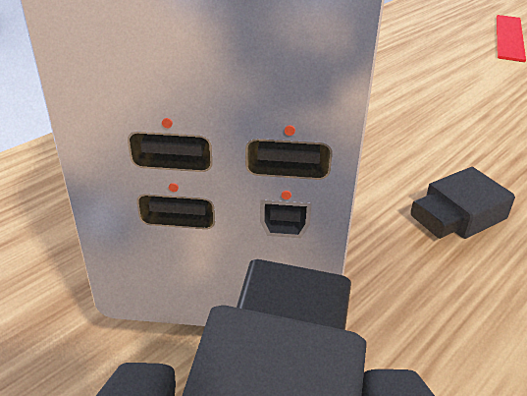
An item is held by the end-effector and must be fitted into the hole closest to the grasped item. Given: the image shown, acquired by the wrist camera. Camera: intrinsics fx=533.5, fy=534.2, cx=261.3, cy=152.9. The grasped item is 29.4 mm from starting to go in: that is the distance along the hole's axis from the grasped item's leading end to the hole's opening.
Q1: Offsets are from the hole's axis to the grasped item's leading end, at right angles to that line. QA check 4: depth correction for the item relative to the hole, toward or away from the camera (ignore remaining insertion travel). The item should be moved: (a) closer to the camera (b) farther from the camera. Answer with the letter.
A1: a
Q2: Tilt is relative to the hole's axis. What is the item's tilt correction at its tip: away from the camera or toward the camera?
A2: The tip needs 9° away from the camera.
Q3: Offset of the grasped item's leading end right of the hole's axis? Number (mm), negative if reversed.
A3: 3.1
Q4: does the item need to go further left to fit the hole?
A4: yes
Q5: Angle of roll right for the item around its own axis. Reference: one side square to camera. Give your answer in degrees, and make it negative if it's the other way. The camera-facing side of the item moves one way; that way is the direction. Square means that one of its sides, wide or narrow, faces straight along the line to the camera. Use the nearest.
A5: -4
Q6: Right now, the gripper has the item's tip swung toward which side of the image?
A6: Right
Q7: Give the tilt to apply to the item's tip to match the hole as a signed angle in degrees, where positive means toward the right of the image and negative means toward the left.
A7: -8°
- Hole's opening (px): (288, 159)
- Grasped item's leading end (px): (299, 279)
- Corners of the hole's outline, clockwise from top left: (247, 139), (330, 145), (327, 178), (247, 173)
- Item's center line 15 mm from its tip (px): (278, 378)
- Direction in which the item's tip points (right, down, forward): [0.23, -0.68, 0.70]
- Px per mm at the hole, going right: 5.2
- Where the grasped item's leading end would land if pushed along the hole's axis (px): (303, 164)
